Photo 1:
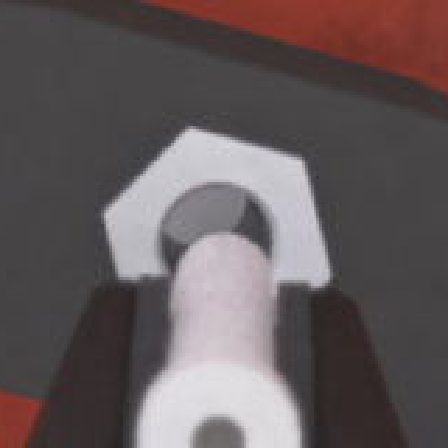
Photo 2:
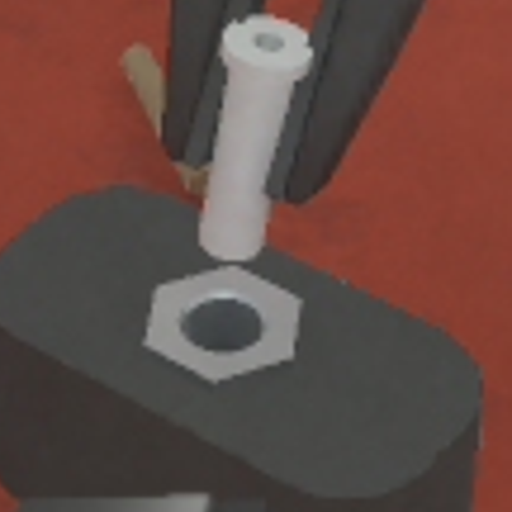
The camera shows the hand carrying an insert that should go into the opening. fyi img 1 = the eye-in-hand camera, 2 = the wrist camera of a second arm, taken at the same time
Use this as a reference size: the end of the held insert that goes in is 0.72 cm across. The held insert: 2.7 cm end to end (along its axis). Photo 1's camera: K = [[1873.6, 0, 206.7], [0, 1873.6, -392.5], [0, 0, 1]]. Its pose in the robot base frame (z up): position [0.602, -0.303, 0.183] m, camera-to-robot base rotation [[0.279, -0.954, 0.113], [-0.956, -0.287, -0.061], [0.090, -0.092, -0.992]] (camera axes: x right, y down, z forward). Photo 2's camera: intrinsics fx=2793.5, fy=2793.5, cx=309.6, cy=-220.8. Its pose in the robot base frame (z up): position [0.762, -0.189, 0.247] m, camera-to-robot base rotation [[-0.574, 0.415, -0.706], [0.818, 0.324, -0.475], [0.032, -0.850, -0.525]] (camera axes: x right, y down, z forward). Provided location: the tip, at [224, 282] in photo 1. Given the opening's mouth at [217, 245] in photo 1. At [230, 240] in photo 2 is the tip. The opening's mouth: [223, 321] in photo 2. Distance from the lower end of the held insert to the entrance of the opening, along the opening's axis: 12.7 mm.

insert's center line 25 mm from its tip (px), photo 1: [219, 430]
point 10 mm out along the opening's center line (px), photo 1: [230, 278]
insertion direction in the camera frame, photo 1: [-0.09, 0.09, 0.99]
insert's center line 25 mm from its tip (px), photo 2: [266, 55]
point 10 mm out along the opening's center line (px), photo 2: [224, 254]
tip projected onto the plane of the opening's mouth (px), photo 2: [228, 325]
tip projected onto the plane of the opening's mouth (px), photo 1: [208, 240]
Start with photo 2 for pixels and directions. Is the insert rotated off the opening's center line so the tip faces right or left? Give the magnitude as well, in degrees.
left, 7.8°
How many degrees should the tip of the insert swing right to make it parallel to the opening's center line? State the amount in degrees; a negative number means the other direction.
7.8
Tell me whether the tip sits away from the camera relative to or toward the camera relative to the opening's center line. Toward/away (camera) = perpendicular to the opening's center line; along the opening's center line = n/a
toward
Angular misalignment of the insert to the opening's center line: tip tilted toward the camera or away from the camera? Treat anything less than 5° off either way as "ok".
ok
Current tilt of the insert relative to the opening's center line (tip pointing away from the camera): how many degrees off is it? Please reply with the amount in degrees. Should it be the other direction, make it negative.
-2.9
